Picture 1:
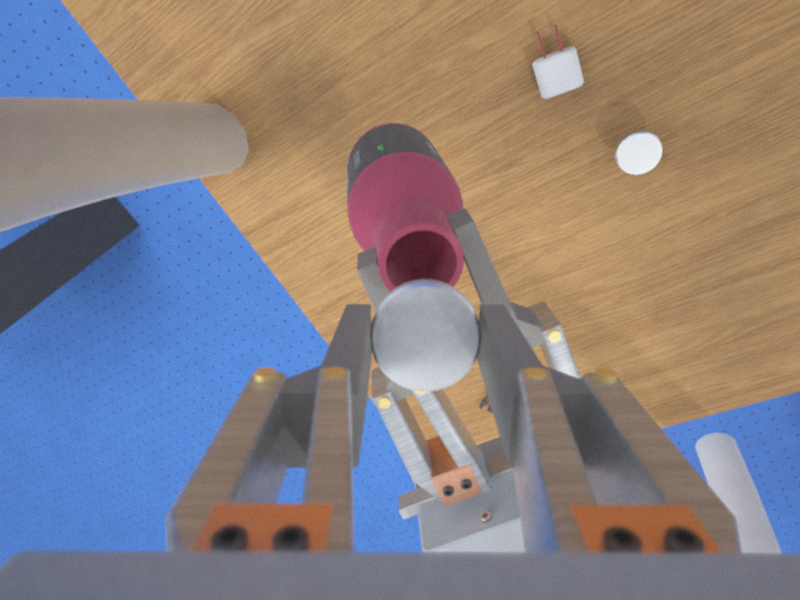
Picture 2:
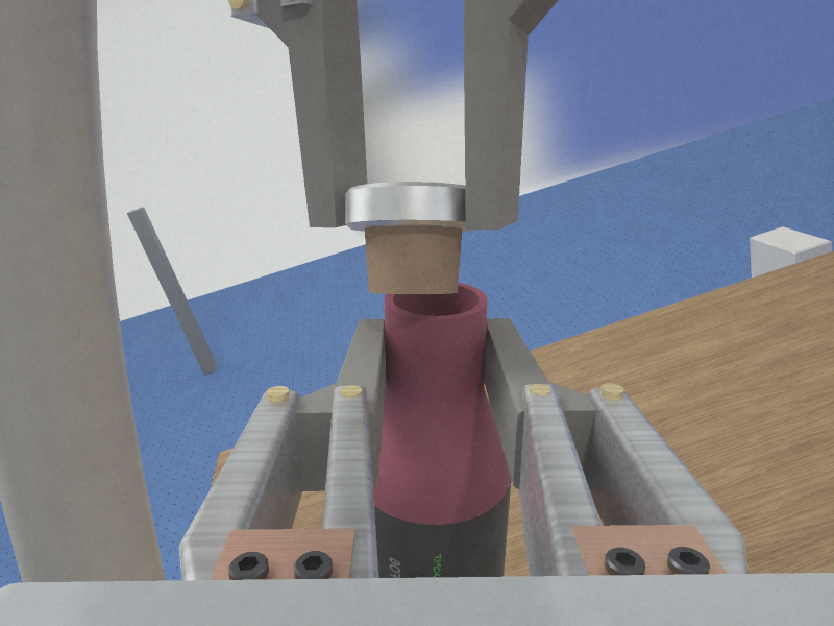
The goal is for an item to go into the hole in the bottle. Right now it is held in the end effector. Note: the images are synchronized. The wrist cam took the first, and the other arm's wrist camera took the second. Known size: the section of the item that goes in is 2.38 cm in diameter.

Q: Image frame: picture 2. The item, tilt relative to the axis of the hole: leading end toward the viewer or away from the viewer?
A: Toward

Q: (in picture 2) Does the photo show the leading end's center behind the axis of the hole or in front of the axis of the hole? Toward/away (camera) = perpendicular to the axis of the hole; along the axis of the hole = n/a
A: In front

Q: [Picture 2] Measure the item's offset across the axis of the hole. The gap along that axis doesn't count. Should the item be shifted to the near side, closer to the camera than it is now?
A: No
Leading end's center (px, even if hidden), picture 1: (424, 321)
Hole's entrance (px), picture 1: (421, 264)
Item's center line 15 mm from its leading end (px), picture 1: (425, 331)
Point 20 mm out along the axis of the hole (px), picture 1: (429, 290)
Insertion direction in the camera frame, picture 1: [-0.09, -0.46, 0.89]
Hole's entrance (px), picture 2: (435, 298)
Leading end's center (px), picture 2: (413, 292)
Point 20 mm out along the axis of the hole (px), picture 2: (436, 229)
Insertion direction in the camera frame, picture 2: [0.00, 0.92, 0.40]
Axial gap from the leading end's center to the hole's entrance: 8.4 mm
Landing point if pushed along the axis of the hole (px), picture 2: (413, 322)
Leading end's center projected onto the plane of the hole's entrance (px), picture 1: (421, 310)

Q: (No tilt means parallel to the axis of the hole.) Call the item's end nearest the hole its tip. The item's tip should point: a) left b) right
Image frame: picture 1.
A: a

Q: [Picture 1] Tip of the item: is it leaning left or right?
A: Right.
